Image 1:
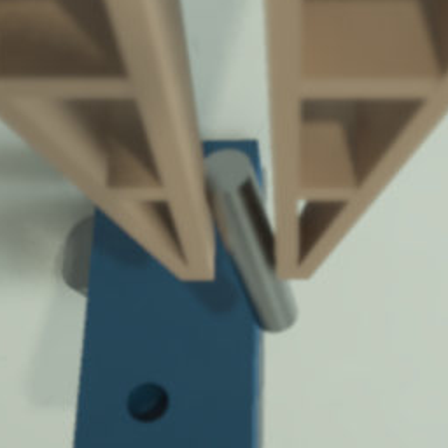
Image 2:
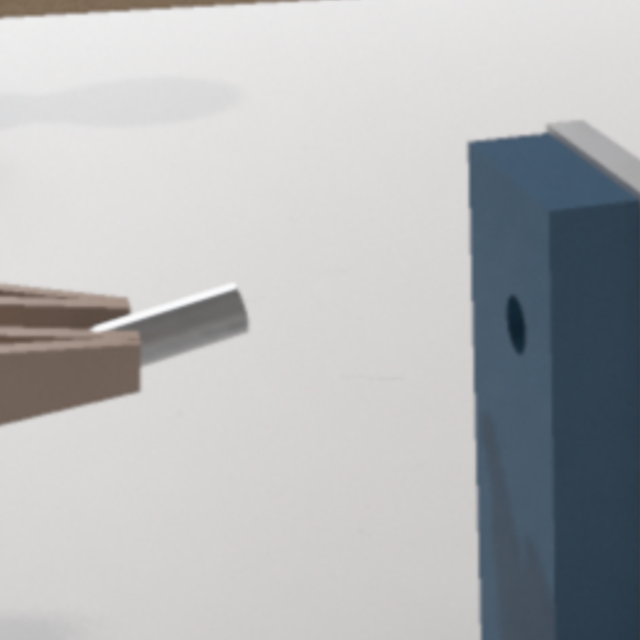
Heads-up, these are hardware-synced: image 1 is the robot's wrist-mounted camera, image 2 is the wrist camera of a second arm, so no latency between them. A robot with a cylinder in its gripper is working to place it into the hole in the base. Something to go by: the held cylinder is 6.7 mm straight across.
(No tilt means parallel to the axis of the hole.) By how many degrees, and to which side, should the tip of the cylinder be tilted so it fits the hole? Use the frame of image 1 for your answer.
5° to the left
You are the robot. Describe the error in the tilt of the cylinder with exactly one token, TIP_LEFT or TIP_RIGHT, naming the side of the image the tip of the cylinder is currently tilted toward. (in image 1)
TIP_RIGHT
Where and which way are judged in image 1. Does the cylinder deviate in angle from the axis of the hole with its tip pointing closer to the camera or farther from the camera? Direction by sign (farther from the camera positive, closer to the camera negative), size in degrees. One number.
-10
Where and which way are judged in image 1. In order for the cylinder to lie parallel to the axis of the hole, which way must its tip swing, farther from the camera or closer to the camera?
farther
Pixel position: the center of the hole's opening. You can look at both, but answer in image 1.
(147, 402)
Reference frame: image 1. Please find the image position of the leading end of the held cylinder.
(276, 313)
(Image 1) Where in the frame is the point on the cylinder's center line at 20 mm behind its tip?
(245, 230)
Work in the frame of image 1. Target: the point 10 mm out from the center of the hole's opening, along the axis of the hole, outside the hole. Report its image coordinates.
(137, 381)
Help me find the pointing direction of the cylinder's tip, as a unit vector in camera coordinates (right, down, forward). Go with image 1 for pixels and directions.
[0.18, 0.51, 0.84]
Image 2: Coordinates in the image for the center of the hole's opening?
(516, 324)
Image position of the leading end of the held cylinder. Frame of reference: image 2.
(239, 308)
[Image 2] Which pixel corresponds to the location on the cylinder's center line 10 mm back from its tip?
(166, 331)
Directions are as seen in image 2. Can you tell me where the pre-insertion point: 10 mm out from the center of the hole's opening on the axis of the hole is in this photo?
(437, 335)
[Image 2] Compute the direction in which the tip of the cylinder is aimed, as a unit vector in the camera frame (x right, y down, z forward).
[0.90, -0.27, 0.35]
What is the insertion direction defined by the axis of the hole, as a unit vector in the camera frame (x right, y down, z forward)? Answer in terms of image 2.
[0.96, -0.11, 0.26]
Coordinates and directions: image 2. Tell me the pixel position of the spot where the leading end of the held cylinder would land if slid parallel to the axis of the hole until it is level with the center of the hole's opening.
(458, 280)
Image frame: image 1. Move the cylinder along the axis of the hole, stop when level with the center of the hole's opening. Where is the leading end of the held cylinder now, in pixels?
(286, 387)
